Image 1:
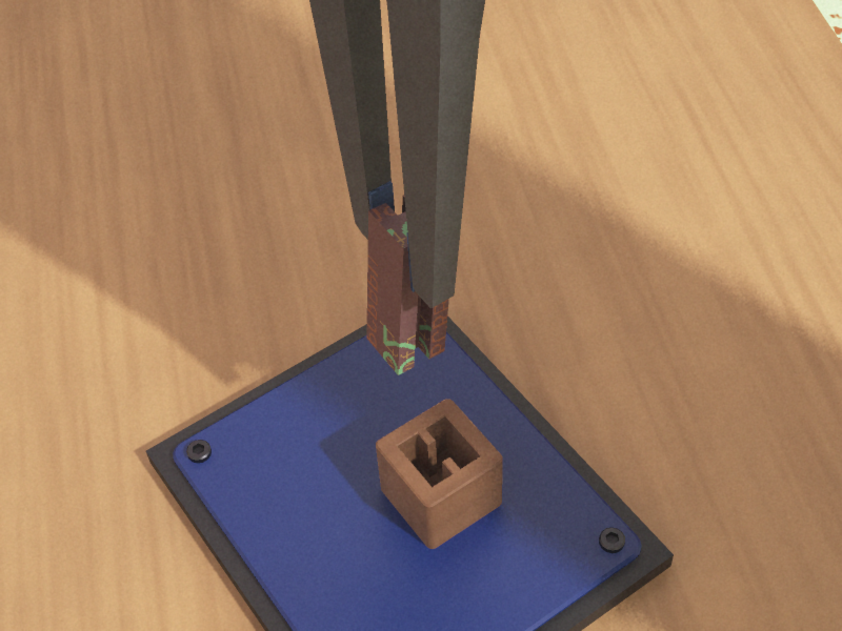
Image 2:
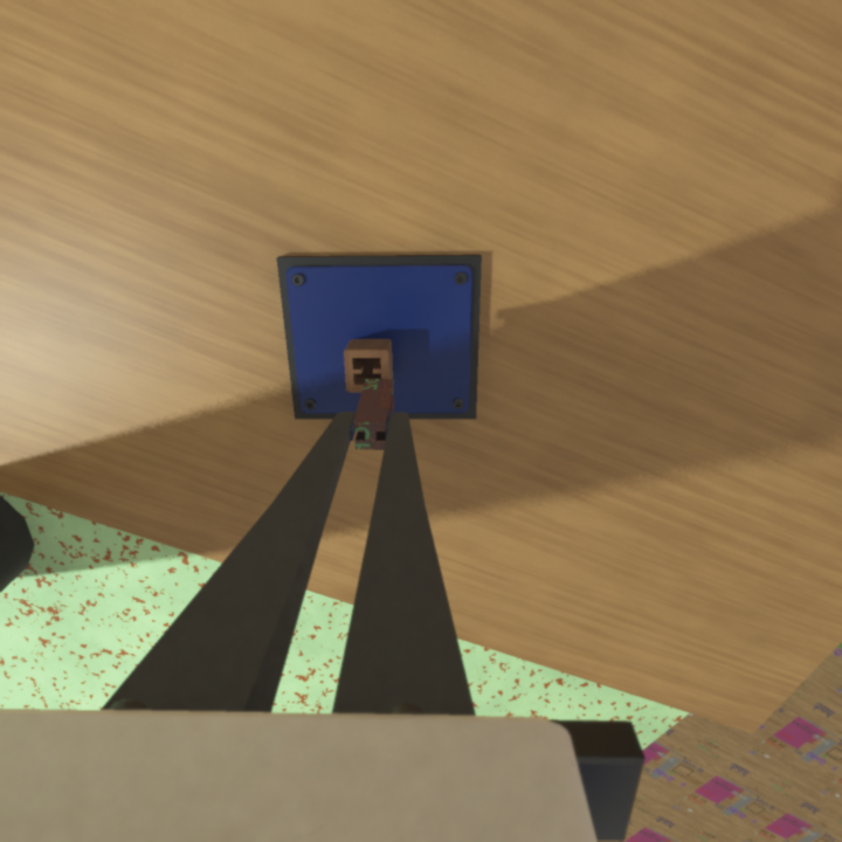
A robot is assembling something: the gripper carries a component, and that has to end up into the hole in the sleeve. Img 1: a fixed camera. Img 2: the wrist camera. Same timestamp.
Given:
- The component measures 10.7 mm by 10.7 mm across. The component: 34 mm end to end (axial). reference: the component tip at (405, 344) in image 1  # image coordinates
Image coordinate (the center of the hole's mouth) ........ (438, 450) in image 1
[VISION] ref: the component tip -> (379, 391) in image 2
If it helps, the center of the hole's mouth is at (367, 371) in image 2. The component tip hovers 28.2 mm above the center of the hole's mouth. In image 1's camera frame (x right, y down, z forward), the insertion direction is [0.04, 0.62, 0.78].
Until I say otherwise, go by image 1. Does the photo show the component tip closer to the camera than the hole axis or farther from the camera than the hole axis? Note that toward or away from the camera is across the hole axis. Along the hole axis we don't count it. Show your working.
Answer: Image 1: tip at (405, 344), hole at (438, 450)
Image 2: tip at (379, 391), hole at (367, 371)
Let g be the gap along the axis, d the offset away from image 1's camera, and s the offset to the right in image 1
s ≈ -5.2 mm
In image 1 it looks 20.4 mm out along the axis: 0.54 g + 0.84 d + 0.02 s = 20.4
In image 2 it looks 7.2 mm across the axis (right is positive): 0.98 d - 0.2 s = 7.2
Solving: g = 28.2 mm, d = 6.3 mm
=> Farther
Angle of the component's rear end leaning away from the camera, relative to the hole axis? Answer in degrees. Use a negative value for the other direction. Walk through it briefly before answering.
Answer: If it were straight, the component would be seen about 37° from end-on
It's seen about 40° from end-on
Its rear end leans 40 - 37 = 3° farther from the camera, so its tip points closer to the camera
=> 3
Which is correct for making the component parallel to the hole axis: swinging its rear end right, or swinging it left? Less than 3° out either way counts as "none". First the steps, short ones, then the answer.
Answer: Tip at (405, 344)
20 mm back along its center line: (409, 273)
If it were straight, that would be at (400, 277)
The difference has a component of 9.2 px right
At about 5.58 px/mm, that's 9.2 / 5.58 = 1.6 mm
Its rear end leans asin(1.6 / 20) = 5° that way, so its tip points left
=> Left
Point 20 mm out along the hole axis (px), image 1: (435, 394)
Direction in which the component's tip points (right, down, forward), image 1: [-0.04, 0.66, 0.75]
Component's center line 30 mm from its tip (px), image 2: (371, 429)
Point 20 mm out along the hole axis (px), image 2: (361, 387)
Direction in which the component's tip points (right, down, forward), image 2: [0.02, -0.48, 0.88]
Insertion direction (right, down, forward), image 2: [0.02, -0.40, 0.92]
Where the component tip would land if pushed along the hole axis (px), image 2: (385, 369)
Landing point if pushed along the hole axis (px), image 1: (412, 426)
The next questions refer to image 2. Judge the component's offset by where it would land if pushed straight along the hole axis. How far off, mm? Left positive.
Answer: -7.4 mm
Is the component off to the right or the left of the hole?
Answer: It's off to the right.
